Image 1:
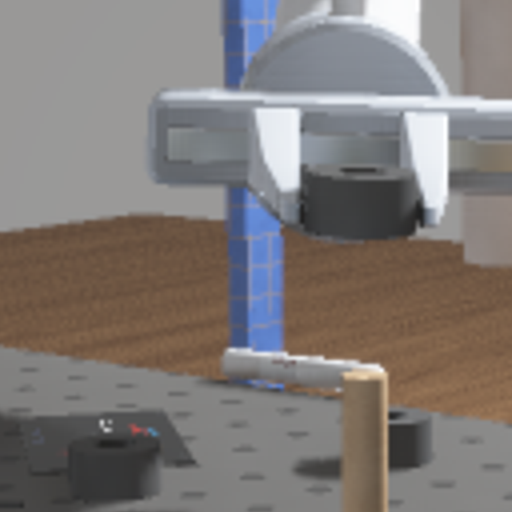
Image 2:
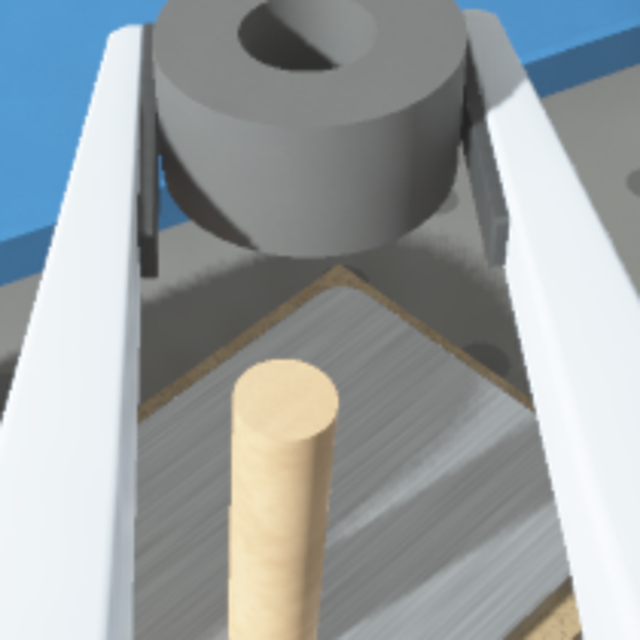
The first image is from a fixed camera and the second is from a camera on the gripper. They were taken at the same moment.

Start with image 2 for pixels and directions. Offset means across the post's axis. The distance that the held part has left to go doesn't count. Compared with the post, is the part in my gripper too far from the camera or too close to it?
It's too close to the camera.
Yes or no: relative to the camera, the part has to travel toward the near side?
No
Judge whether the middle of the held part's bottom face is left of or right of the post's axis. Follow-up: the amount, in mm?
0.9 mm right
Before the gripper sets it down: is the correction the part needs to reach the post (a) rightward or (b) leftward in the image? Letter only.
b
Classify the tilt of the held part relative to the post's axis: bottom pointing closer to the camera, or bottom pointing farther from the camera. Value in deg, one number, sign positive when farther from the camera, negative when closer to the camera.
-2
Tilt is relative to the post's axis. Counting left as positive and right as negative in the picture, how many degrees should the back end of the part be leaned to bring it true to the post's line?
-3°
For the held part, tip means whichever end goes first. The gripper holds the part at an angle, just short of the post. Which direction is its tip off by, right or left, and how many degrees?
Right, 3 degrees
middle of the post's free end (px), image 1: (364, 374)
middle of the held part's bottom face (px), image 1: (359, 230)
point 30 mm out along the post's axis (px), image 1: (363, 261)
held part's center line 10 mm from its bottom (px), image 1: (361, 192)
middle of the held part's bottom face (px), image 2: (307, 160)
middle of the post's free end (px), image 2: (285, 398)
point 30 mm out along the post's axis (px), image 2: (295, 212)
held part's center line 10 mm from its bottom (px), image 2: (307, 79)
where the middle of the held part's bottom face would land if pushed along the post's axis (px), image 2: (293, 404)
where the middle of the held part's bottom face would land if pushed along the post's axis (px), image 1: (361, 374)
